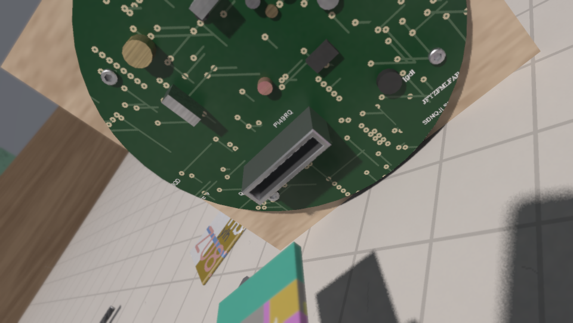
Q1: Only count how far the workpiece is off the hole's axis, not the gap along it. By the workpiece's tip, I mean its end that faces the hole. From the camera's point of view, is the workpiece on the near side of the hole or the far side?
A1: The far side.
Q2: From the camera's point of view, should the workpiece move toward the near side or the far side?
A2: Toward the near side.
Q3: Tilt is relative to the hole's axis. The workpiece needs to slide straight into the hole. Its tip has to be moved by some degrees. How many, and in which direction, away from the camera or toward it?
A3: 4 degrees, toward the camera.
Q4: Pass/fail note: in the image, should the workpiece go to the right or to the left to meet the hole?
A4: To the right
